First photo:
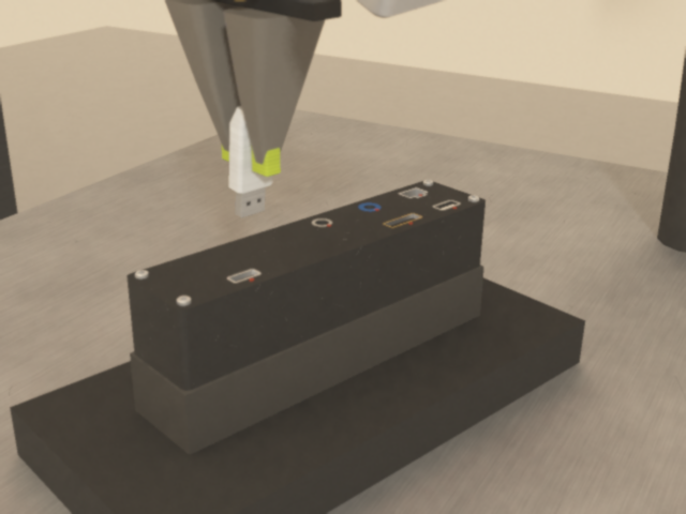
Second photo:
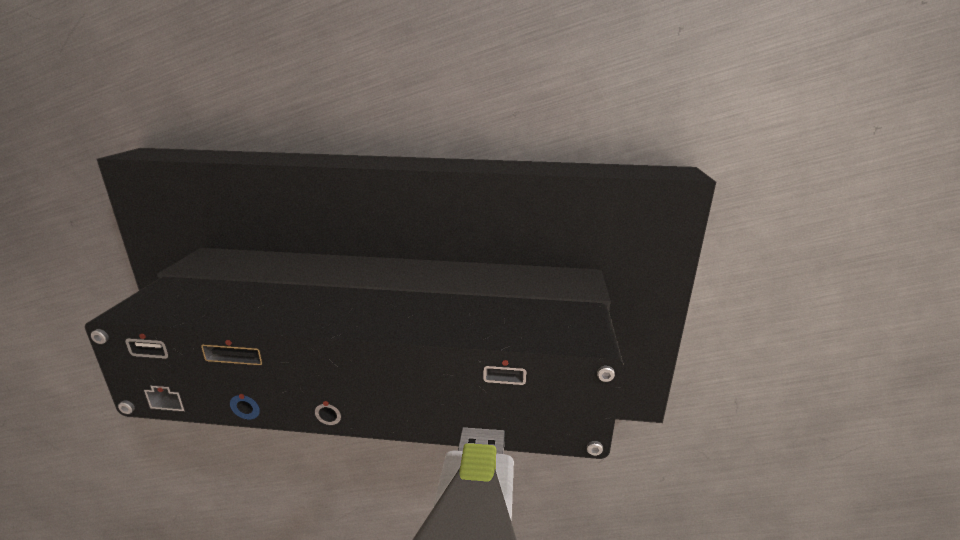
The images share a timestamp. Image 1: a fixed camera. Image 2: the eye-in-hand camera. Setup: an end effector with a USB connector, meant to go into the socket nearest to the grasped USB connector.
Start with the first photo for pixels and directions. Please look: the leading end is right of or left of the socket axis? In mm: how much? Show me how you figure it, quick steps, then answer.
Leading end at [250, 212], socket at [244, 275]
Gap along the axis ≈ 27.4 mm
Pushed straight in, it lands at [251, 272]
Its miss has a component of 8.0 px right
Scale that way ≈ 2.39 px/mm
Offset = 8.0 / 2.39 = 3.3 mm
Final answer: right, 3.3 mm
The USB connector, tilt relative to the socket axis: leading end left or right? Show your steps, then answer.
Leading end at [250, 212]
20 mm back along its center line: [251, 167]
If it were straight, that would be at [248, 166]
The difference has a component of 2.8 px right
At about 2.51 px/mm, that's 2.8 / 2.51 = 1.1 mm
Its rear end leans asin(1.1 / 20) = 3° that way, so its leading end points left
Final answer: left
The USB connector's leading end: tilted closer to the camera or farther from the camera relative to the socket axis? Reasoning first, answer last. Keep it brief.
If it were straight, the USB connector would be seen about 68° from end-on
It's seen about 63° from end-on
Its rear end leans 68 - 63 = 5° closer to the camera, so its leading end points farther from the camera
Final answer: farther
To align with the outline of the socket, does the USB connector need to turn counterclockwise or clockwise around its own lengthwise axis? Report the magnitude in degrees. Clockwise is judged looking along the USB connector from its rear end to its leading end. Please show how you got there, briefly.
Across its leading end, its midline runs from [238, 216] to [261, 208]
Matched to the socket, that would run from [238, 216] to [261, 209]
So it's rolled about 1° counterclockwise
Final answer: clockwise, 1°
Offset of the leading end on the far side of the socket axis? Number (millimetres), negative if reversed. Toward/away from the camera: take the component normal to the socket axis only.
2.8
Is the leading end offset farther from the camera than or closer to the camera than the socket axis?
farther
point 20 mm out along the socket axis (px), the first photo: [242, 232]
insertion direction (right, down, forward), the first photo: [-0.01, 0.91, 0.41]
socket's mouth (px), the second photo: [504, 375]
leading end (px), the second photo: [483, 435]
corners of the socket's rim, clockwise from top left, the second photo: [486, 368], [523, 370], [523, 382], [486, 379]
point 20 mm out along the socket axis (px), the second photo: [500, 417]
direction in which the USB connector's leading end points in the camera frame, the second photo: [0.09, -0.32, 0.94]
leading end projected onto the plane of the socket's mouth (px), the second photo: [491, 375]
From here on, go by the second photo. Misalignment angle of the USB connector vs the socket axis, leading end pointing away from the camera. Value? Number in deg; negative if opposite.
6
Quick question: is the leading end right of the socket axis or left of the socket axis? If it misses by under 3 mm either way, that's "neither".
left
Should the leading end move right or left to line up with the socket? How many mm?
right, 4.3 mm
